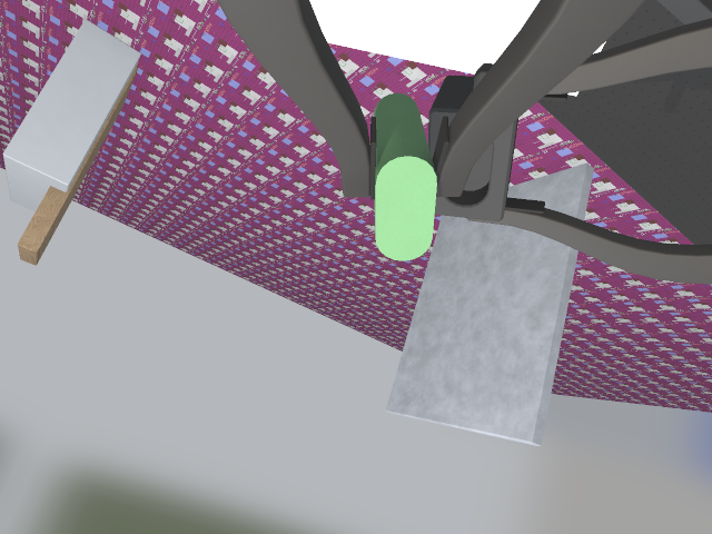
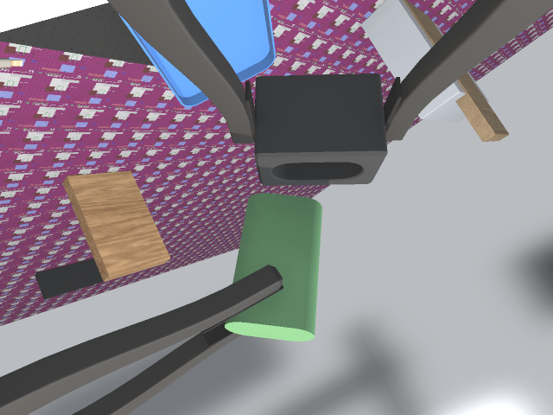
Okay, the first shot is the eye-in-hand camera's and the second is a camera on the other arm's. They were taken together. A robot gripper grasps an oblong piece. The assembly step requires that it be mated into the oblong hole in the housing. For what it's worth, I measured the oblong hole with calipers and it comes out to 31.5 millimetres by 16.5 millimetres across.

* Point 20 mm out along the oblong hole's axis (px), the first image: (456, 200)
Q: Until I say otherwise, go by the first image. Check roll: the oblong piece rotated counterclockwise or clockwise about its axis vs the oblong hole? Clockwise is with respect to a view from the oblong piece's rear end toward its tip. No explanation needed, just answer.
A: Clockwise
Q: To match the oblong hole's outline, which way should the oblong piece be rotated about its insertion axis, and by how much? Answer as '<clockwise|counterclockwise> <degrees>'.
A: counterclockwise 3
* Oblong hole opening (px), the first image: (465, 168)
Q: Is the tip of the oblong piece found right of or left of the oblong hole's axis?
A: Left
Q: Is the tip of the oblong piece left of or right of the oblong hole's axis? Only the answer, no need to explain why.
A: Left
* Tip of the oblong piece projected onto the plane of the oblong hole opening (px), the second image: (284, 194)
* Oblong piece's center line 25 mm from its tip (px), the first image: (399, 169)
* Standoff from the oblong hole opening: 4.7 mm
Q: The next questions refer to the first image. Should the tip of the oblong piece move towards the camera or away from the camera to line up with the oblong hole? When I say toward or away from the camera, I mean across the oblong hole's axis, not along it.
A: Away
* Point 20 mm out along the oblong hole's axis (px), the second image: (318, 228)
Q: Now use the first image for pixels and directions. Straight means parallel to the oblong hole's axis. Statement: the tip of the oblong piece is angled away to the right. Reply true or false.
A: false
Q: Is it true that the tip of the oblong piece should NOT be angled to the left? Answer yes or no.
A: yes
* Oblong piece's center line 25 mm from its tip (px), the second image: (278, 262)
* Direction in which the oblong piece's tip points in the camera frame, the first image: [0.01, -0.58, 0.81]
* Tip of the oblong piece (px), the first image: (395, 138)
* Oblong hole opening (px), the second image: (316, 172)
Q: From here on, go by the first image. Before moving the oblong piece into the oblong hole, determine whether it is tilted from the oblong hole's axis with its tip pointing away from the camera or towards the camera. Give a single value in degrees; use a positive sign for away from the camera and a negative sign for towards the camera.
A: 12
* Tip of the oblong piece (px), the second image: (284, 205)
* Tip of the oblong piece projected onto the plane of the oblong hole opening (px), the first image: (398, 132)
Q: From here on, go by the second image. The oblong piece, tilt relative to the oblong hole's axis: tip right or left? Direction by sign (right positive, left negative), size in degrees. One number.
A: 6
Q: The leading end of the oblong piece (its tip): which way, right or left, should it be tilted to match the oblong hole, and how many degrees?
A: Left, 6°
